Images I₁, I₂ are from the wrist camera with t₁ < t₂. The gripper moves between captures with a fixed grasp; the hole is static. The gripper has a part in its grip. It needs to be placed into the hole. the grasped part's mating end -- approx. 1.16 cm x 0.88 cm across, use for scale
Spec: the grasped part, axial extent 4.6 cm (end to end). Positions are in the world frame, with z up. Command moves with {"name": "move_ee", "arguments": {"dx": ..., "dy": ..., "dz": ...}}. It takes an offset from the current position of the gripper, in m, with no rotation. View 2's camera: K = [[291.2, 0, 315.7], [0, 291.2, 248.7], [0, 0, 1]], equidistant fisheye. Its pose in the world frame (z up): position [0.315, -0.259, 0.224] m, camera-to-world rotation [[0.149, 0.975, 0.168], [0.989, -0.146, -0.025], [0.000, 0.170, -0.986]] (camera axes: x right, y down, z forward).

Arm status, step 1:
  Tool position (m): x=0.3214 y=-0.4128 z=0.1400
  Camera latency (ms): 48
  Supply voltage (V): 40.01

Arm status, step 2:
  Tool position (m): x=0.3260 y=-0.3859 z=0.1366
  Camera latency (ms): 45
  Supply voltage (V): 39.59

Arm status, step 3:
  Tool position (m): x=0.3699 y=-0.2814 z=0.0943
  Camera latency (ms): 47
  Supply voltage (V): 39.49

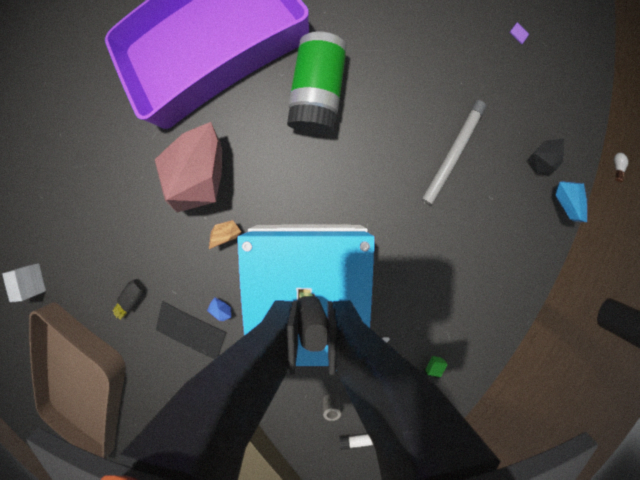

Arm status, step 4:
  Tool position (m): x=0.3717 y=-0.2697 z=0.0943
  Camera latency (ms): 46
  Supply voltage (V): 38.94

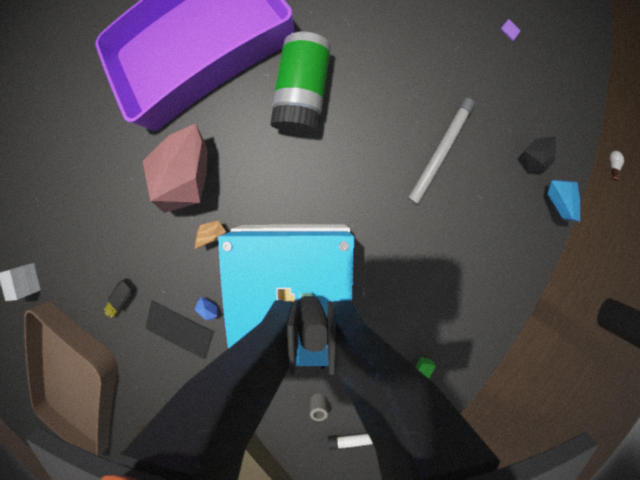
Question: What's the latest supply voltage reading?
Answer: 38.94 V
